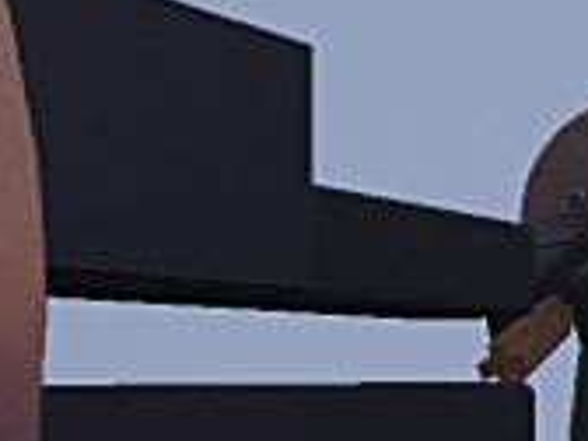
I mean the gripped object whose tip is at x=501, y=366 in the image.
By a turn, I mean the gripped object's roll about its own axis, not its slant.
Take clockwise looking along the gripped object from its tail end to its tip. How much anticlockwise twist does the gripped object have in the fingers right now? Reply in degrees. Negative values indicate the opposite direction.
-9
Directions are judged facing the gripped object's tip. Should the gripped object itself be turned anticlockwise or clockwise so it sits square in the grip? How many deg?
clockwise, 9°
